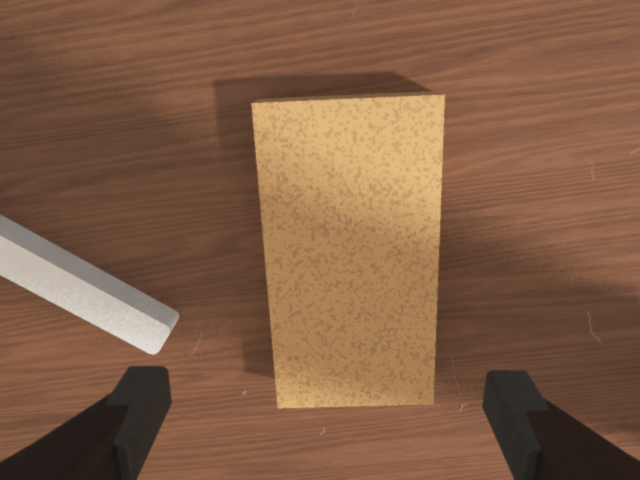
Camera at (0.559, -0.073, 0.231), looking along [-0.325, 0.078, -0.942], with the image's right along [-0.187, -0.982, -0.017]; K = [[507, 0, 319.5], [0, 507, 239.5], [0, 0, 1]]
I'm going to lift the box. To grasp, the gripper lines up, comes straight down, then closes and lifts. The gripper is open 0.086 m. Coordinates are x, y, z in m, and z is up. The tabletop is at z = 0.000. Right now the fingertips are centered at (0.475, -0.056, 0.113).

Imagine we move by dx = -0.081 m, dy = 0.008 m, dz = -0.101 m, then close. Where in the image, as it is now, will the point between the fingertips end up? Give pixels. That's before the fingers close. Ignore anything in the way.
(341, 401)

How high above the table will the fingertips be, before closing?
0.012 m

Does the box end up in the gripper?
No.
